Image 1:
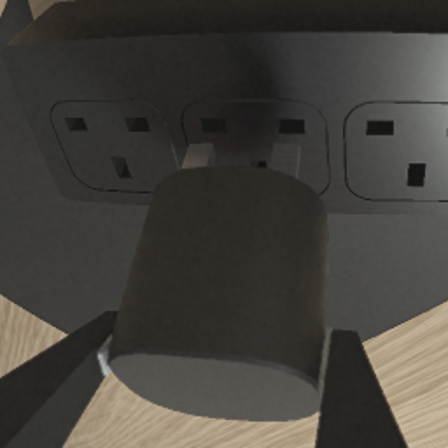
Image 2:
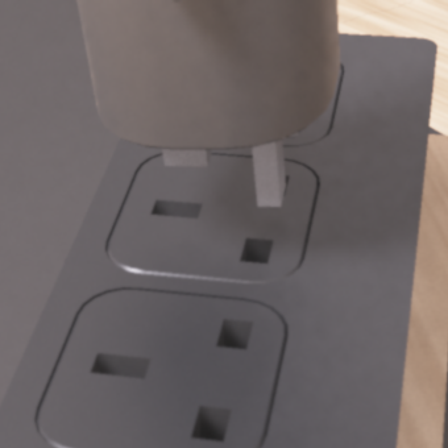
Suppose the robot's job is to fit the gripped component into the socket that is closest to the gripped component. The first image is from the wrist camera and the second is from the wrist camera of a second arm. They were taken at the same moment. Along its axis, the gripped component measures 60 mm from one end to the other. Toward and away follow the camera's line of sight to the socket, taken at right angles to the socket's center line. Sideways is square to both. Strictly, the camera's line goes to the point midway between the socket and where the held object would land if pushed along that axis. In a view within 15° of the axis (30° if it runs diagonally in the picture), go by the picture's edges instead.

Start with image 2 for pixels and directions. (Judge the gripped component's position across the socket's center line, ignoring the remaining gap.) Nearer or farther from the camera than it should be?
nearer
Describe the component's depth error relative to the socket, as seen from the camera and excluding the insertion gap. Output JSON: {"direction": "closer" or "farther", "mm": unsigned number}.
{"direction": "closer", "mm": 1.4}
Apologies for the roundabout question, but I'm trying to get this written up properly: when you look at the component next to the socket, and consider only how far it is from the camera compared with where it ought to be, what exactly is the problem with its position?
It's too close to the camera
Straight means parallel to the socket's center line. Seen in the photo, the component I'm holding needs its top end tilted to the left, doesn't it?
No
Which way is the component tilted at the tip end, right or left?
Right
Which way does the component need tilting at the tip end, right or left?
Left
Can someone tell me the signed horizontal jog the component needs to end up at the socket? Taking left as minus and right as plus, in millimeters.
-2.5 mm
